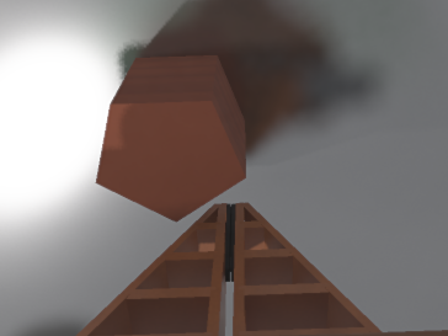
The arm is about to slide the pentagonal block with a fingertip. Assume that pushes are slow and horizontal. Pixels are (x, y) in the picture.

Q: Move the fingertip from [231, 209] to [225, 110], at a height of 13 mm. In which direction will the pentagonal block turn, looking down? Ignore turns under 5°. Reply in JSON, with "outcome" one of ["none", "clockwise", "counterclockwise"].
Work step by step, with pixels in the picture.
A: In the picture, it goes mostly up.
The center of mass is at [175, 130].
The push's line passes right of the center of mass.
Pushing up, right of the center of mass, turns it counterclockwise.
Answer: {"outcome": "counterclockwise"}
